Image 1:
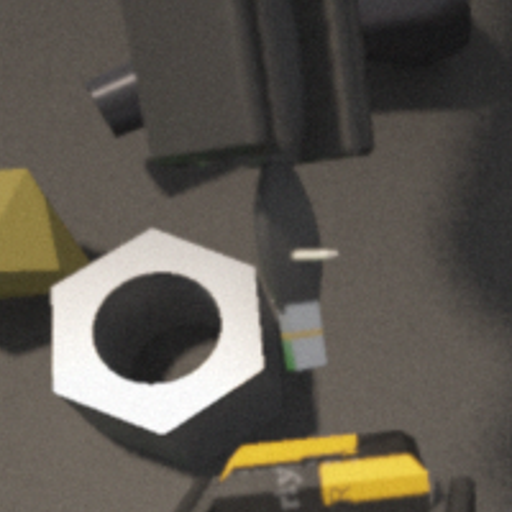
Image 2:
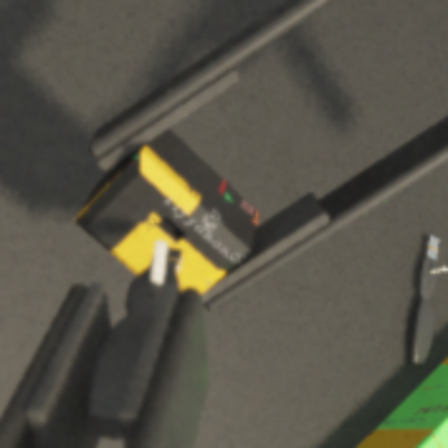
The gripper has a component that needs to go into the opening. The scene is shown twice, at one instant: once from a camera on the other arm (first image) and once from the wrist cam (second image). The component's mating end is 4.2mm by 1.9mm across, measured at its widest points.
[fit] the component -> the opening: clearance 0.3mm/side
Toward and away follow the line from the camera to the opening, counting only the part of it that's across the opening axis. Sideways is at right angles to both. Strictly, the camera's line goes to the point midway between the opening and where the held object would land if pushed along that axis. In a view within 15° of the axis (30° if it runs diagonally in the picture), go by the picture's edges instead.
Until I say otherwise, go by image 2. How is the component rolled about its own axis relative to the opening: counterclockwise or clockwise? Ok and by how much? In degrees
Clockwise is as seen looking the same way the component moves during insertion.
Can't tell exactly from this view: somewhere between 15 deg counterclockwise and 43 deg counterclockwise. A closer look or another angle would help.

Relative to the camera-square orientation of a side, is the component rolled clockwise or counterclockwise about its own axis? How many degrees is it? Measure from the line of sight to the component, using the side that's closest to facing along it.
Hard to tell from this view: probably between 4 deg counterclockwise and 33 deg counterclockwise. I'd look again from closer, or from another side.

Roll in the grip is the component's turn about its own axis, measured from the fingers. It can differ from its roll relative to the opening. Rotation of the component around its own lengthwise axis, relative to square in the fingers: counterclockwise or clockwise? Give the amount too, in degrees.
Unclear from this view: probably between 31 deg clockwise and 3 deg clockwise. A closer look or another angle would help.

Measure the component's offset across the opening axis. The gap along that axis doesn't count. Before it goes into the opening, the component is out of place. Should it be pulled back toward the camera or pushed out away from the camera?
Pushed out

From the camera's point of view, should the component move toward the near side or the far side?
Toward the far side.

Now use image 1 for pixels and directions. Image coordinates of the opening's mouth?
[322, 456]

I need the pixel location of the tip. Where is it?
[307, 367]

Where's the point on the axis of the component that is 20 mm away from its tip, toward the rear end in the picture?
[279, 182]

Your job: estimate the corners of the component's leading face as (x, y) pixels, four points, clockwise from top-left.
[287, 369], [318, 363], [326, 364], [296, 370]

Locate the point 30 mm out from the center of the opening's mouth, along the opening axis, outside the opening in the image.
[283, 198]

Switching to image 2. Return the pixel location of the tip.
[170, 251]

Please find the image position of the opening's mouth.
[171, 230]

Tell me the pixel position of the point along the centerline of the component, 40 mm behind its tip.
[112, 405]

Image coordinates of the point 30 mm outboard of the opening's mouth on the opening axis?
[134, 323]

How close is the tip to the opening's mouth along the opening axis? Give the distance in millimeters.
11.5 mm

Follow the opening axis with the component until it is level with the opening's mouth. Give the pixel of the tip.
[181, 220]

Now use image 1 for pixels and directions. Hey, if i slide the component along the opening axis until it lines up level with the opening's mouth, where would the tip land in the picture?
[321, 461]

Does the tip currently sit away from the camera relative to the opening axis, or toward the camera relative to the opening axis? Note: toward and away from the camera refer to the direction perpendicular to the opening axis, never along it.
toward

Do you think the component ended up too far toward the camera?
Yes

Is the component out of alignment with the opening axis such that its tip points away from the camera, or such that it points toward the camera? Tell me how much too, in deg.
0 deg

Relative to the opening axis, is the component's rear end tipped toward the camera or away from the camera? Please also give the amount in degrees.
0 deg
